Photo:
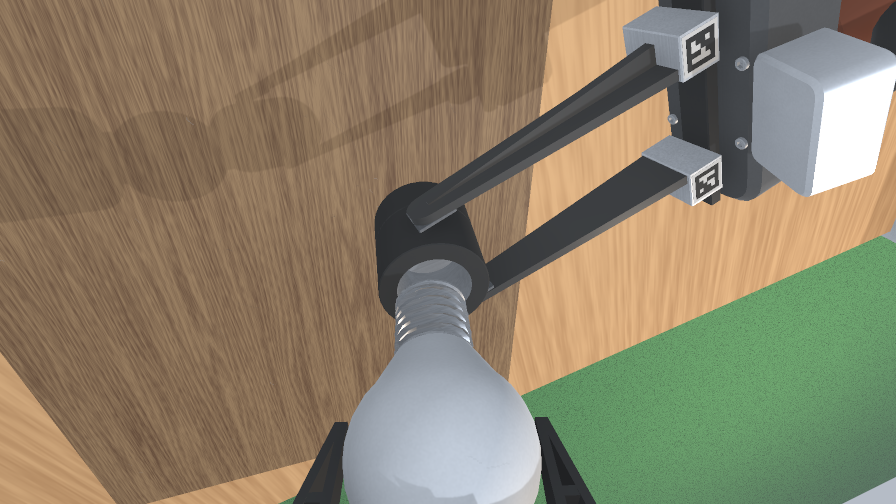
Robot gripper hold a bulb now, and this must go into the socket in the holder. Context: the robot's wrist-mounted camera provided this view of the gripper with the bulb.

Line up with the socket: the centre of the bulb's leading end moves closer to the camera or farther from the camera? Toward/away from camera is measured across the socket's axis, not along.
Closer
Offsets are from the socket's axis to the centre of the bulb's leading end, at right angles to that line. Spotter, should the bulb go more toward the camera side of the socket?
Yes
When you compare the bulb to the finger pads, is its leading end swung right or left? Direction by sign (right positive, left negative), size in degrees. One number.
-3
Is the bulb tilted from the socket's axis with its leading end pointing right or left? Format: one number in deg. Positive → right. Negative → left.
4
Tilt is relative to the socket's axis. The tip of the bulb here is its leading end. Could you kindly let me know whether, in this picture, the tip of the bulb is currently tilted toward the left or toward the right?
The tip is tilted toward the right.
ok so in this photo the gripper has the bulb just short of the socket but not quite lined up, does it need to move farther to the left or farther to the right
farther to the right
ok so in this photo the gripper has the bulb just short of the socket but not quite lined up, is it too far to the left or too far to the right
too far to the left
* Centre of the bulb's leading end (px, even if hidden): (430, 304)
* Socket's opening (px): (434, 289)
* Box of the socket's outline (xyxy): [397, 259, 471, 316]
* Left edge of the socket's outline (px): (397, 296)
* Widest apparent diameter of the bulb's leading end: 65 px
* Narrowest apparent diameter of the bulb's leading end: 47 px
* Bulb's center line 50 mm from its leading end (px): (440, 430)
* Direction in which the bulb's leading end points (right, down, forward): [-0.08, -0.61, 0.79]
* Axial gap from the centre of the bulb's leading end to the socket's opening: 4 mm
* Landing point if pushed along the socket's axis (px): (429, 296)
